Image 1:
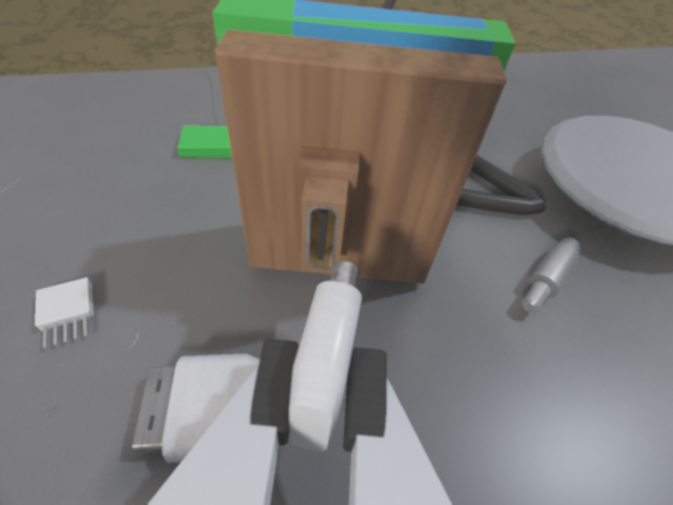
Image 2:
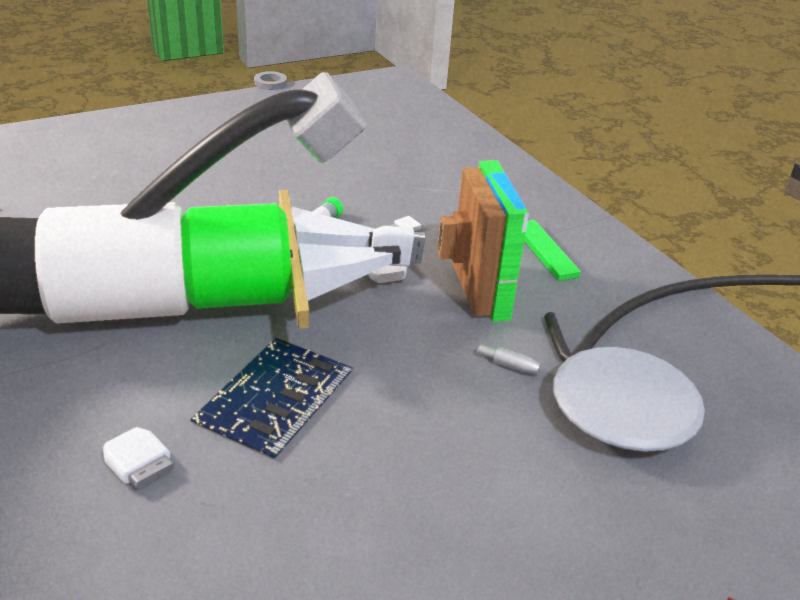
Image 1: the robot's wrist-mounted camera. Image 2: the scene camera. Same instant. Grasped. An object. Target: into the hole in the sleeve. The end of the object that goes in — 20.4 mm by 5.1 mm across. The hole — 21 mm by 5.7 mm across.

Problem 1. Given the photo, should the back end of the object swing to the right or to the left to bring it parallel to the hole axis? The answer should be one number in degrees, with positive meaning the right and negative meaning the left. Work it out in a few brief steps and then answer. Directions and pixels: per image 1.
Leading end at (342, 291)
30 mm back along its center line: (310, 428)
If it were straight, that would be at (330, 435)
The difference has a component of 21.5 px to the left
At about 5.83 px/mm, that's 21.5 / 5.83 = 3.7 mm
Its back end leans asin(3.7 / 30) = 7° that way, so its leading end points to the right
Answer: +7
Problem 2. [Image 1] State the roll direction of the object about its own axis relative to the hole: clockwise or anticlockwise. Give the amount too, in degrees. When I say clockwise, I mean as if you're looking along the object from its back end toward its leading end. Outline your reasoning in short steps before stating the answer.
Across its leading end, its midline runs from (330, 289) to (353, 293)
Matched to the hole, that would run from (330, 289) to (353, 293)
So it's rolled about 0°
Answer: 0 degrees
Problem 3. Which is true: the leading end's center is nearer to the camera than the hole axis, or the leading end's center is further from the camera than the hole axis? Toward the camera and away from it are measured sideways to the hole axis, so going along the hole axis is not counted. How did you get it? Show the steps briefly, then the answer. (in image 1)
Image 1: leading end at (342, 291), hole at (321, 240)
Image 2: leading end at (423, 248), hole at (440, 238)
Let g be the gap along the axis, d the offset away from image 1's camera, and s the offset to the right in image 1
s ≈ 5.8 mm
In image 1 it looks 10.5 mm out along the axis: 0.75 g + 0.66 d - 0.03 s = 10.5
In image 2 it looks 5.5 mm across the axis (down is positive): 0.84 d + 0.55 s = 5.5
Solving: g = 11.8 mm, d = 2.8 mm
Answer: further
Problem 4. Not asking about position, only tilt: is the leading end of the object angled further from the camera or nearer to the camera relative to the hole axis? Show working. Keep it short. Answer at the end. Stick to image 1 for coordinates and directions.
Leading end at (342, 291)
30 mm back along its center line: (310, 428)
If it were straight, that would be at (330, 435)
The difference has a component of 3.3 px nearer to the camera
At about 1.74 px/mm, that's 3.3 / 1.74 = 1.9 mm
Its back end leans asin(1.9 / 30) = 4° that way, so its leading end points further from the camera
Answer: further
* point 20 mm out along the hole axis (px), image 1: (311, 314)
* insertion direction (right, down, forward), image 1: [0.07, -0.76, 0.64]
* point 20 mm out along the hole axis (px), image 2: (407, 239)
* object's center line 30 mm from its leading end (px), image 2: (373, 245)
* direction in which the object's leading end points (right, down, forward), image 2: [0.99, 0.06, 0.12]
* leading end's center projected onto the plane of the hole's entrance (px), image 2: (442, 247)
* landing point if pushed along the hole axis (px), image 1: (345, 251)
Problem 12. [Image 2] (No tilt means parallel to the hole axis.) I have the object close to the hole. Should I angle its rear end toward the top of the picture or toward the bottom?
Bottom
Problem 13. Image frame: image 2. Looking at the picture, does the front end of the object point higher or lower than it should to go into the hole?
lower
